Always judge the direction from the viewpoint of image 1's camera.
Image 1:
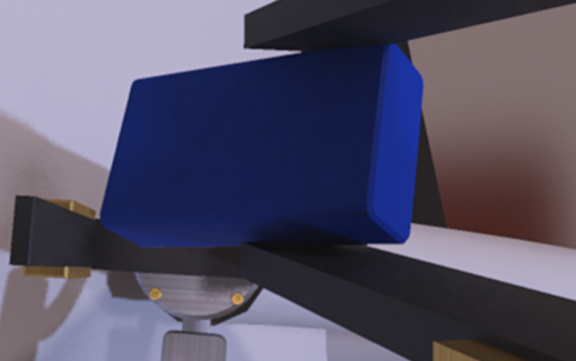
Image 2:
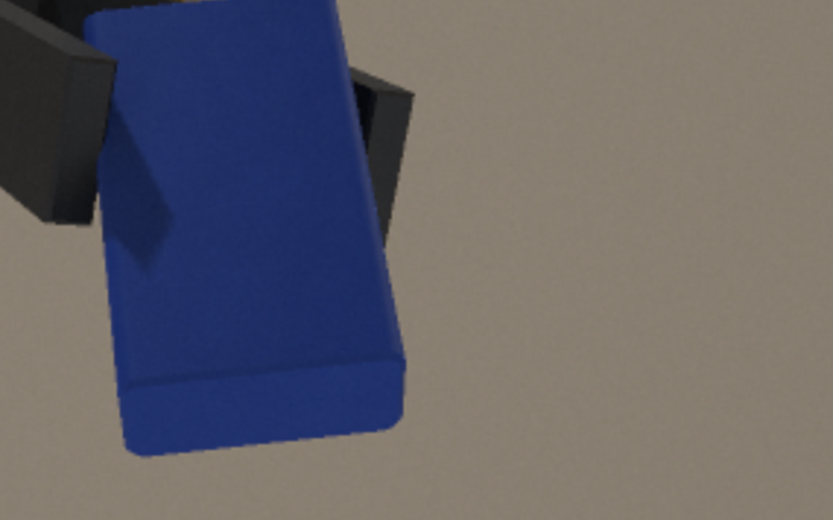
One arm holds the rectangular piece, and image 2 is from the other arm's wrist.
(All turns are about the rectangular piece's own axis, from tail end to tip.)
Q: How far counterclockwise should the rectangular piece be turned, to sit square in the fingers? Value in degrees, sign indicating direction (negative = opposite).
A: 24
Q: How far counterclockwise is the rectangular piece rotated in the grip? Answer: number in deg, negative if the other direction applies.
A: -24
